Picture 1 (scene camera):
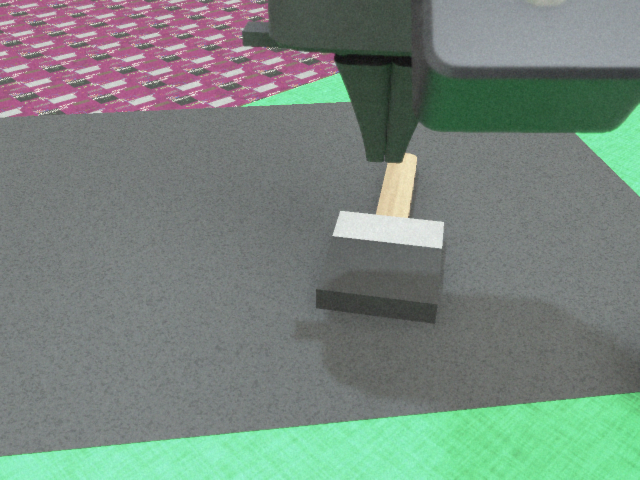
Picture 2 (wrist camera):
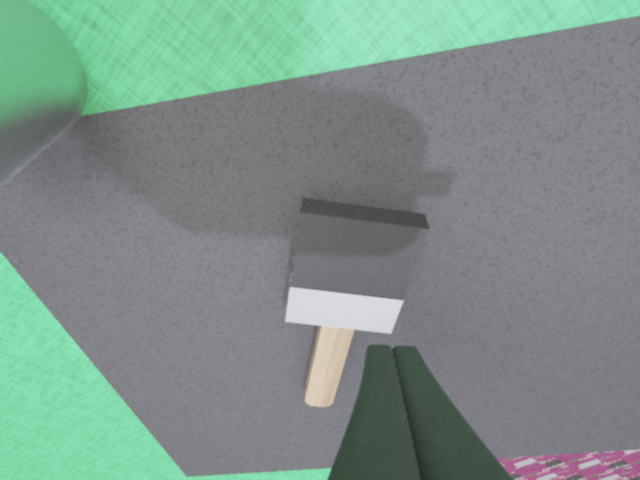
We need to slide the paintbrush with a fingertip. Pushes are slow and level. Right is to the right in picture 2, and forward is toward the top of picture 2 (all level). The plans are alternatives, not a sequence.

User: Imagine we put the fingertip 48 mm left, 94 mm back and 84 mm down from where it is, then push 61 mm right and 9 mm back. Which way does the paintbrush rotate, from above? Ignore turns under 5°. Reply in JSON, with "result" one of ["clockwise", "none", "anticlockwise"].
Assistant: {"result": "anticlockwise"}

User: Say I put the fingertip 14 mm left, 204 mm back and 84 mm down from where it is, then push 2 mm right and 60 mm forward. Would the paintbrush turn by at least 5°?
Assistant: No.

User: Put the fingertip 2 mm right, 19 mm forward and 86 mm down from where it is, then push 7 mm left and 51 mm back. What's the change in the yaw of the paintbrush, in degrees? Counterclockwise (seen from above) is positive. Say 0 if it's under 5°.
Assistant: 0

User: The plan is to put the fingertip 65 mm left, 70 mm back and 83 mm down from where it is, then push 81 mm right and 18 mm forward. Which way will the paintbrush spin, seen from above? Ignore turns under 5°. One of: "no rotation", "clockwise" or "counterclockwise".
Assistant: clockwise
